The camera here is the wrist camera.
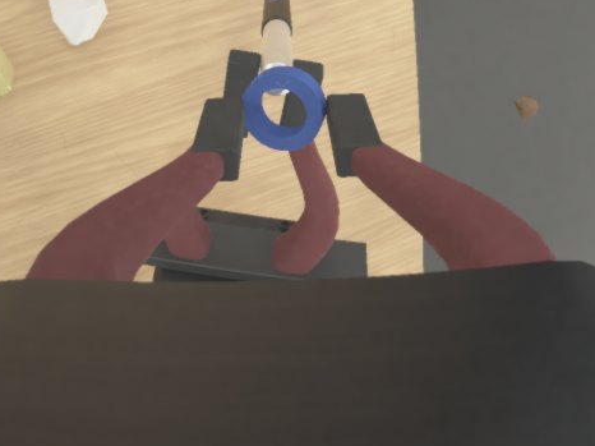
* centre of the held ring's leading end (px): (286,103)
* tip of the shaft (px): (276,81)
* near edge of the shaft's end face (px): (276,68)
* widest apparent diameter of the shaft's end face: 25 px
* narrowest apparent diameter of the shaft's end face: 24 px
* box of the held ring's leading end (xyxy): [247, 65, 326, 140]
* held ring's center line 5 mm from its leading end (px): (281,112)
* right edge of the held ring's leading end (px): (326,107)
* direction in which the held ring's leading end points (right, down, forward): [0.23, -0.36, 0.90]
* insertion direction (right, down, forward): [-0.02, -0.32, 0.95]
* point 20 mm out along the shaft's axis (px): (276,108)
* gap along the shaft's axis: 13.5 mm
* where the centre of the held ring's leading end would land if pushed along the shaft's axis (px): (286,85)
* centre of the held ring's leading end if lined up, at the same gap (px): (276,98)
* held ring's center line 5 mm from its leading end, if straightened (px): (287,111)
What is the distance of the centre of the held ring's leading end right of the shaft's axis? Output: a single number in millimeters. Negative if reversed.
2.5
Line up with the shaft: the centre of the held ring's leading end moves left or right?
left
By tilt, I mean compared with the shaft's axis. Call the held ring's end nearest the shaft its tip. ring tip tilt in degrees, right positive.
15
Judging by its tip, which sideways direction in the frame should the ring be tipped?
Left
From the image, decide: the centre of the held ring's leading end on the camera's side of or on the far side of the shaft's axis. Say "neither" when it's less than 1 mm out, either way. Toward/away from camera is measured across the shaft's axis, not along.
far side
